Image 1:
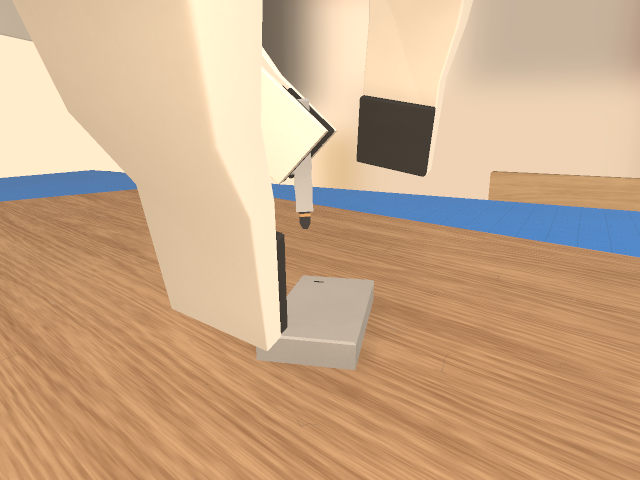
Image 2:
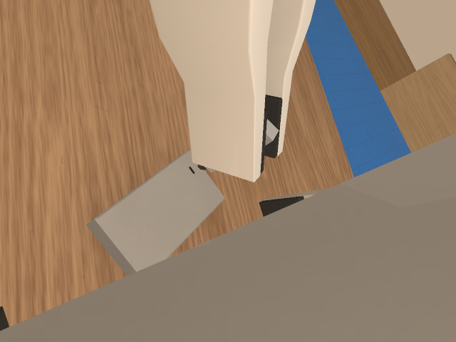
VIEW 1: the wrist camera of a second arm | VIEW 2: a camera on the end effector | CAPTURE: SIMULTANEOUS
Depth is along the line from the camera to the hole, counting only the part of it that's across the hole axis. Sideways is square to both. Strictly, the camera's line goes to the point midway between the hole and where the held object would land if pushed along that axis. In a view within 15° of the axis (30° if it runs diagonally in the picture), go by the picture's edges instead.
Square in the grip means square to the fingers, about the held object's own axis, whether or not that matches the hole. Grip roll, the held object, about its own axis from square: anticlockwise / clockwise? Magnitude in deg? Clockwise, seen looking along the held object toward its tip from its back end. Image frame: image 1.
Hard to tell from this view: probably between 0° and 38° anticlockwise. I'd look again from closer, or from another side.
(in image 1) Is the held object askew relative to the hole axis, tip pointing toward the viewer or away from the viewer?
Away
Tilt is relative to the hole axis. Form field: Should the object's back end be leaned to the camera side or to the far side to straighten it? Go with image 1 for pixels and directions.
The back end should be leaned 12° to the far side.
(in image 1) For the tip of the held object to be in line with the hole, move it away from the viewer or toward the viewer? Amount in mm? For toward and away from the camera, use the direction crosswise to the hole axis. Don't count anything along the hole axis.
Away, 19.5 mm
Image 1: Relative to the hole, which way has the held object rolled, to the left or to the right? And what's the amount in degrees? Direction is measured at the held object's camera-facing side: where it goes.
Can't tell exactly from this view: somewhere between 10° left and 28° right. A closer look or another angle would help.
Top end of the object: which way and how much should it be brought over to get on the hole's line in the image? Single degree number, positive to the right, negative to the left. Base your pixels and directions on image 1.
2°
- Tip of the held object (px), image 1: (305,228)
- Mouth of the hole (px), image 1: (318,281)
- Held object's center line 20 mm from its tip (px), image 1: (302,174)
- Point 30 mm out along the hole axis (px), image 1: (319,208)
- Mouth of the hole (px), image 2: (191,170)
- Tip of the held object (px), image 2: (199,167)
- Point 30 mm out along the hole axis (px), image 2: (232,144)
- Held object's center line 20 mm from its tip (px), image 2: (226,153)
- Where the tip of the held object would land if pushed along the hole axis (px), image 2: (164,189)
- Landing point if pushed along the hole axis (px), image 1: (305,298)
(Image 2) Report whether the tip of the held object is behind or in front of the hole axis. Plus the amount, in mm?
In front, 20.2 mm
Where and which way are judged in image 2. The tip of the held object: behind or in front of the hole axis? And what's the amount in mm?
In front, 20.2 mm
